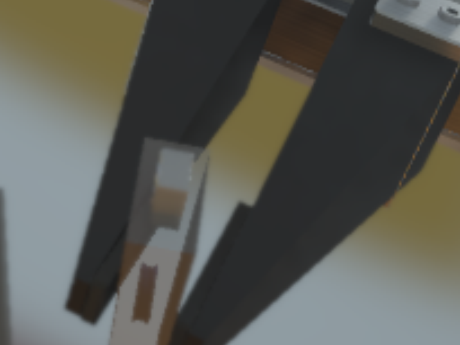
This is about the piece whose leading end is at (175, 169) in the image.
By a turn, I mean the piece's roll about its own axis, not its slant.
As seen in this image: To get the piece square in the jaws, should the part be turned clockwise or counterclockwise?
Clockwise
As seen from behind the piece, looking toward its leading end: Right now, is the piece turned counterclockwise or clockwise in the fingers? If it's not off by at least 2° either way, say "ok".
Clockwise
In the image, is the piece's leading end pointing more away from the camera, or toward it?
Toward
